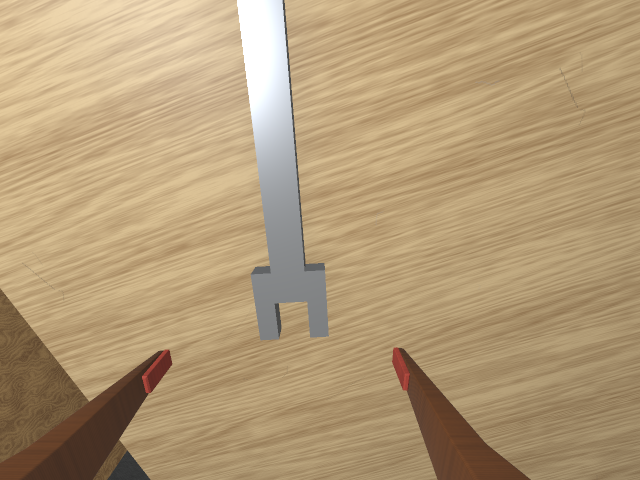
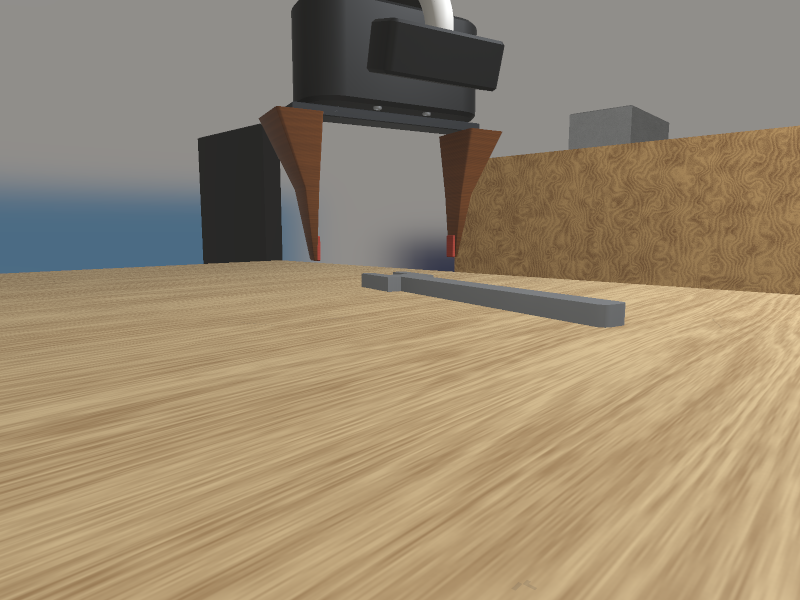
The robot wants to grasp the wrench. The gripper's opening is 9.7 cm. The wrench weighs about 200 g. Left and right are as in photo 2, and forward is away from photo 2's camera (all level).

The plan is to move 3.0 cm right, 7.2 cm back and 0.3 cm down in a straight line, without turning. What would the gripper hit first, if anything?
Nothing
